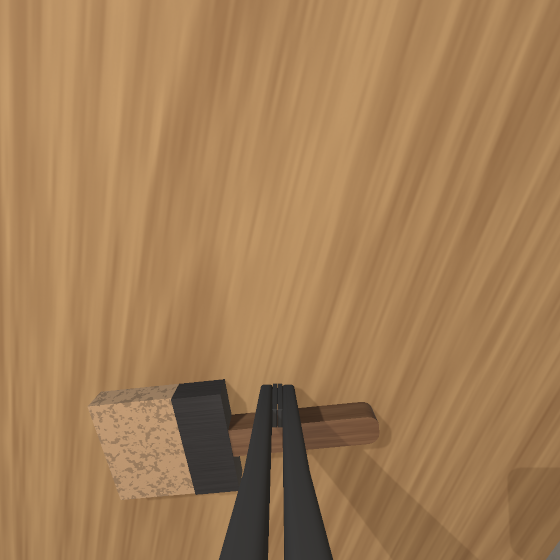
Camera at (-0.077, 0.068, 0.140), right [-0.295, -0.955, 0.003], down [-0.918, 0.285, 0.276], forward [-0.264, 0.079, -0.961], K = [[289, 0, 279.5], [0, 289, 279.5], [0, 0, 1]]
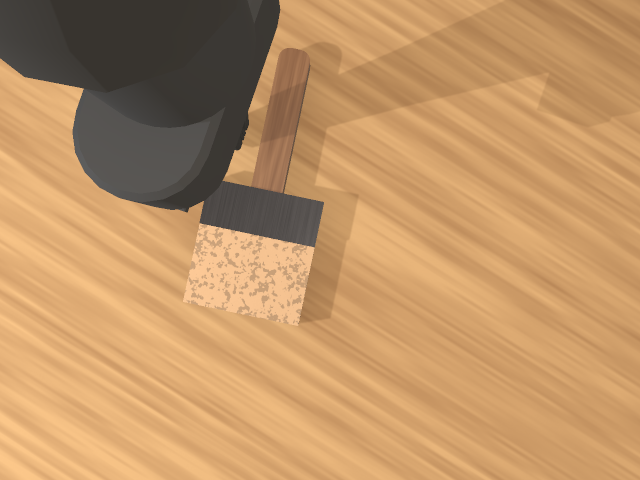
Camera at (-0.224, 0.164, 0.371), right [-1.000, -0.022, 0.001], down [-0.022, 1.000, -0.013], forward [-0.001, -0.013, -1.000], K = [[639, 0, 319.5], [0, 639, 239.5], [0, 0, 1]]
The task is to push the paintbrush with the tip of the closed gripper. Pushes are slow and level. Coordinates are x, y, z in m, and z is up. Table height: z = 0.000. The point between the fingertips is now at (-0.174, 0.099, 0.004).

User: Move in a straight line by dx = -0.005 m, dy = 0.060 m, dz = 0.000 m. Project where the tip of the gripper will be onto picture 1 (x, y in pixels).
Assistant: (180, 425)

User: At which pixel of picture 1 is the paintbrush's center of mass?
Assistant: (211, 437)

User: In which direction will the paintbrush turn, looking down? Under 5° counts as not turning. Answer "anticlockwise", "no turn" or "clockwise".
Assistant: anticlockwise
